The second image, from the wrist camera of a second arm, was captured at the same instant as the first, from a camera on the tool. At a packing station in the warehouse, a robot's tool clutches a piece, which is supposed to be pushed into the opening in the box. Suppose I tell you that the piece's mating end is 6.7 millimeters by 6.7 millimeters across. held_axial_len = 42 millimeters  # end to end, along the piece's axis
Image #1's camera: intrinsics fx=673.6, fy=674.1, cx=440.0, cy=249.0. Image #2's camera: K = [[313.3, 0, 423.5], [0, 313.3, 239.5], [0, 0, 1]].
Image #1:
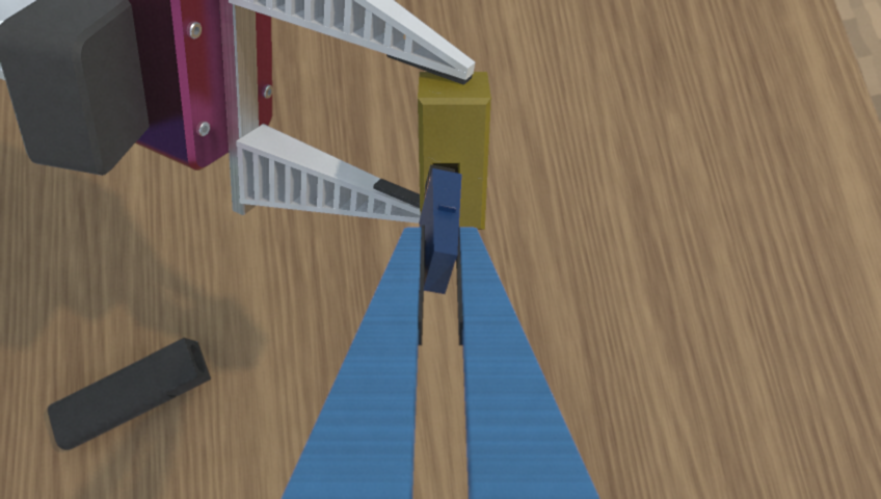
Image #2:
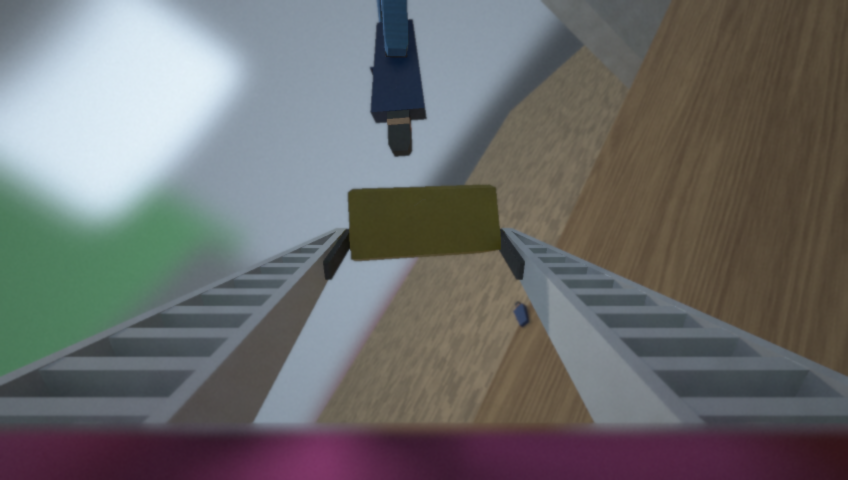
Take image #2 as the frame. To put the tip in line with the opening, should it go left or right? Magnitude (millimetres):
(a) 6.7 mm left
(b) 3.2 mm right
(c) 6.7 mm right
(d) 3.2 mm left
c

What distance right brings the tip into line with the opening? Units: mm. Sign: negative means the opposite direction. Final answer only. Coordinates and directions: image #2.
6.7

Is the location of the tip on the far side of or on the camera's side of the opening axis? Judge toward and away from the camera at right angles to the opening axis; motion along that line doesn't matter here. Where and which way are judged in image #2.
camera's side

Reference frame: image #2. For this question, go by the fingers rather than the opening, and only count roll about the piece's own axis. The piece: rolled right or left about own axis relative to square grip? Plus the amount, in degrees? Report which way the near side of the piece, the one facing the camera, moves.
left, 13°

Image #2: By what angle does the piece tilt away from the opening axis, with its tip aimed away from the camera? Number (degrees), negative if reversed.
0

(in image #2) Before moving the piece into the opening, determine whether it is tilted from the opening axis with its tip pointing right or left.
left

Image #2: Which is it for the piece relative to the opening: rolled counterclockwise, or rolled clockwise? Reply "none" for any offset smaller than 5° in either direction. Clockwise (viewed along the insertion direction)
clockwise

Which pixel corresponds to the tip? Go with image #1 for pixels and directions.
(439, 174)

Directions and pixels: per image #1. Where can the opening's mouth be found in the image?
(445, 175)

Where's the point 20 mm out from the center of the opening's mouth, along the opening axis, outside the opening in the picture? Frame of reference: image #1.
(446, 213)

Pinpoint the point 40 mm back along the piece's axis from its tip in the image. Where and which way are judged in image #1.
(439, 268)

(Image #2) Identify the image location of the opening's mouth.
(425, 191)

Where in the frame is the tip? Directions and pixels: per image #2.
(400, 153)

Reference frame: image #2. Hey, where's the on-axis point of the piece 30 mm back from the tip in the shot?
(397, 61)

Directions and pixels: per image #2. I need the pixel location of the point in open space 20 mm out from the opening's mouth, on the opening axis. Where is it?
(420, 129)

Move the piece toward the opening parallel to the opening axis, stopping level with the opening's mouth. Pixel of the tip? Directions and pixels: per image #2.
(403, 190)

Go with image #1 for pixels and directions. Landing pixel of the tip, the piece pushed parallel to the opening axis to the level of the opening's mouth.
(439, 153)
